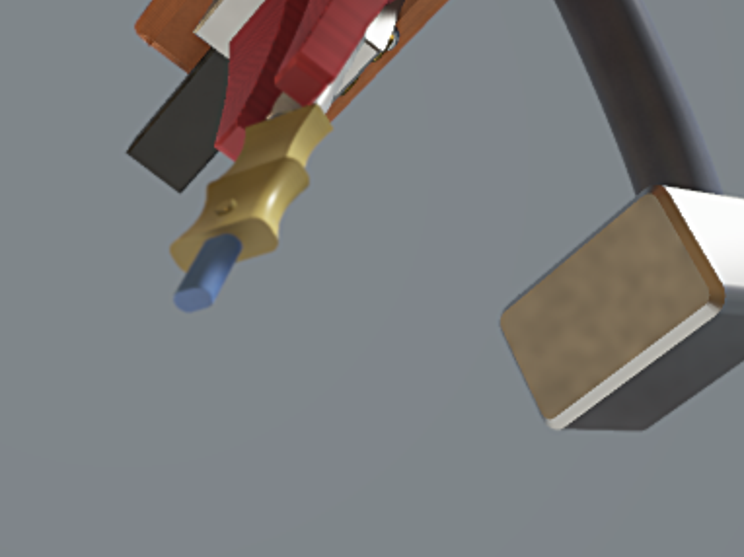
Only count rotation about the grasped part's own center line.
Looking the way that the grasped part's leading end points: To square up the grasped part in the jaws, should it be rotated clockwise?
yes
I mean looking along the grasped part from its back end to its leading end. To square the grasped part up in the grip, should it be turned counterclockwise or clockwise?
clockwise
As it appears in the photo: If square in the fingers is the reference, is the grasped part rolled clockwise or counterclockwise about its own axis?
clockwise
